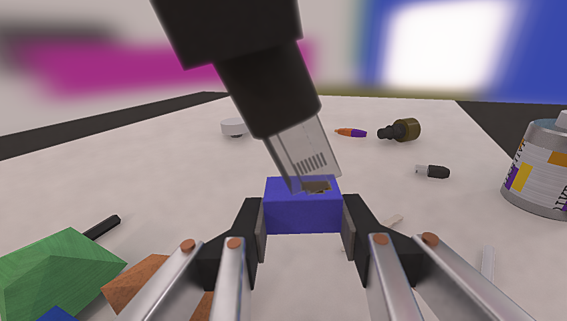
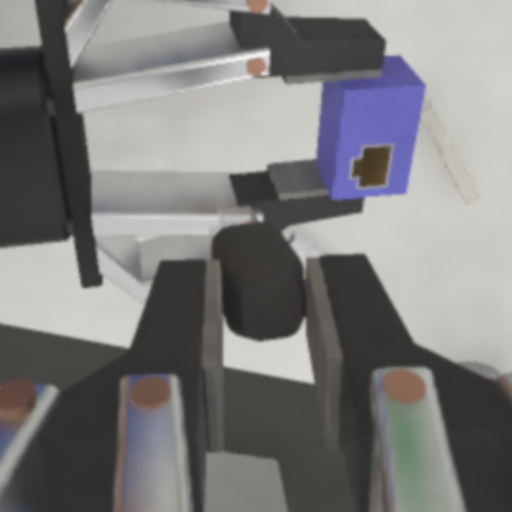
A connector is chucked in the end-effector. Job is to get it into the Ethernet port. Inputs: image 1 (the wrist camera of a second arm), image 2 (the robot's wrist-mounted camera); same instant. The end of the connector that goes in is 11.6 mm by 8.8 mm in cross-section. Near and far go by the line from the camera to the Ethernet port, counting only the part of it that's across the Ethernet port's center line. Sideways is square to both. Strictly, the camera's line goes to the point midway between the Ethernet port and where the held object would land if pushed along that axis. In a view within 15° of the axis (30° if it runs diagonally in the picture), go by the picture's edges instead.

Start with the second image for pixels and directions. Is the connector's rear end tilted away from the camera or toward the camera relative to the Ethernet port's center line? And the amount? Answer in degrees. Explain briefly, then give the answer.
Leading end at (236, 234)
30 mm back along its center line: (263, 292)
If it were straight, that would be at (260, 351)
The difference has a component of 44.2 px toward the camera
At about 4.27 px/mm, that's 44.2 / 4.27 = 10.4 mm
Its rear end leans asin(10.4 / 30) = 20° that way, so its leading end points away from the camera
Answer: 20 deg toward

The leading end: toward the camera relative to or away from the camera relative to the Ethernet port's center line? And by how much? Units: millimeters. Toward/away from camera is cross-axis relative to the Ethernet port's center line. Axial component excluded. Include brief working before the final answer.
The second image: leading end at (236, 234), Ethernet port at (374, 166)
The first image: leading end at (315, 178), Ethernet port at (315, 185)
Let g be the gap along the axis, d the offset away from the second image's camera, and s the offset to the right in the second image
s ≈ -34.6 mm
In the second image it looks -1.0 mm out along the axis: 0.64 g + 0.76 d + 0.13 s = -1.0
In the first image it looks -0.1 mm across the axis (right is positive): 0.89 d - 0.46 s = -0.1
Solving: g = 26.8 mm, d = -18.0 mm
Answer: 18.0 mm toward

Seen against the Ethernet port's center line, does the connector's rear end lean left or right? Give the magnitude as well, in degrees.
9 deg right
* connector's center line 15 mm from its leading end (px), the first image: (287, 120)
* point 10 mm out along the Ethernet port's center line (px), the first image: (315, 165)
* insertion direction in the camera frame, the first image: [0.06, 0.90, 0.43]
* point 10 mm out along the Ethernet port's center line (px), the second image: (388, 190)
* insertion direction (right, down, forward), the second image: [-0.11, -0.52, 0.85]
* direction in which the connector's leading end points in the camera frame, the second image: [-0.11, -0.16, 0.98]
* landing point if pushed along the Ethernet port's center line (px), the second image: (221, 162)
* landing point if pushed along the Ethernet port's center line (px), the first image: (314, 260)
